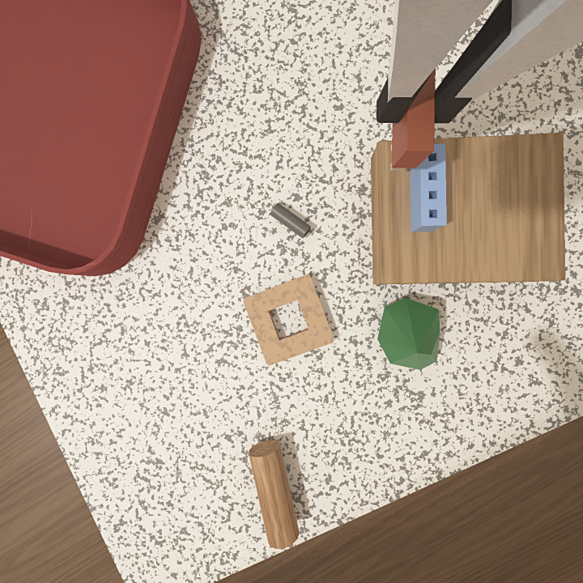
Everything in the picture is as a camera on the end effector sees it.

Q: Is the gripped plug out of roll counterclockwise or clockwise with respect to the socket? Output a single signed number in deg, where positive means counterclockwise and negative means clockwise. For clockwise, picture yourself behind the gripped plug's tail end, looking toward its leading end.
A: -1

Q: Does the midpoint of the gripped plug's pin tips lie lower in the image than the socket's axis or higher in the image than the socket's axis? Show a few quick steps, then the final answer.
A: Leading end at [394, 138], socket at [433, 185]
Gap along the axis ≈ 5.2 mm
Pushed straight in, it lands at [390, 144]
Its miss has a component of 42.0 px up in the image
Scale that way ≈ 2.36 px/mm
Offset = 42.0 / 2.36 = 17.8 mm
Answer: Higher
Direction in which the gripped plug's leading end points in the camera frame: [0.00, -0.02, 1.00]
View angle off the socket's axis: 27°
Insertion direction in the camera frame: [0.06, 0.00, 1.00]
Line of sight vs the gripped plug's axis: 30°
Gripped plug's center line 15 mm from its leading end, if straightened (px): [405, 117]
